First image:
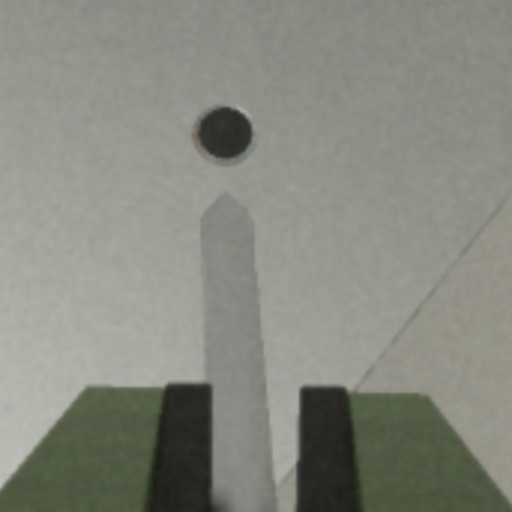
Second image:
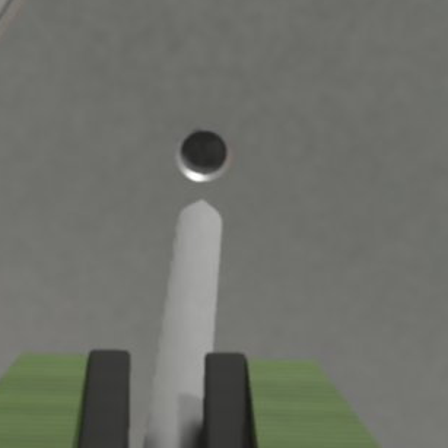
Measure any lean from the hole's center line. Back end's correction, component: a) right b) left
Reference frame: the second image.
a

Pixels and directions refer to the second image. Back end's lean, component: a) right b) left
b
